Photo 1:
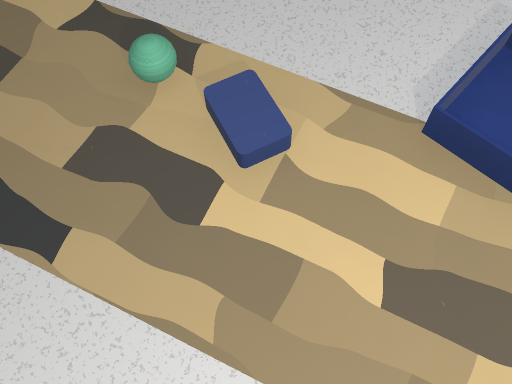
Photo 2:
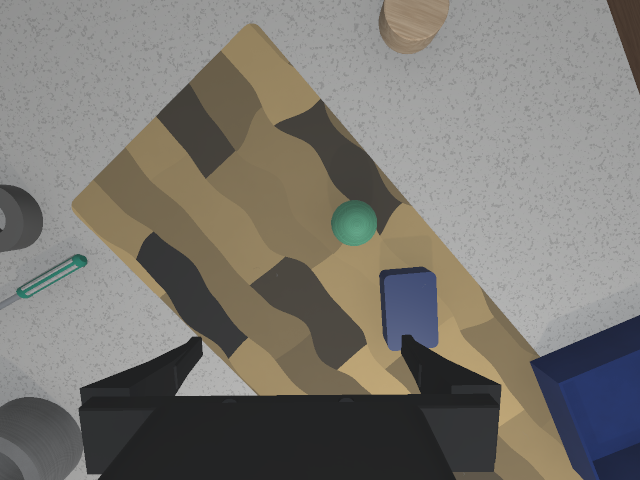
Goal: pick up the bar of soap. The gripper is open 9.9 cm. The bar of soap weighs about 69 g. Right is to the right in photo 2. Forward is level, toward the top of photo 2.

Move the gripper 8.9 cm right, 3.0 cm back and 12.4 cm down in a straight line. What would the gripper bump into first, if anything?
Nothing
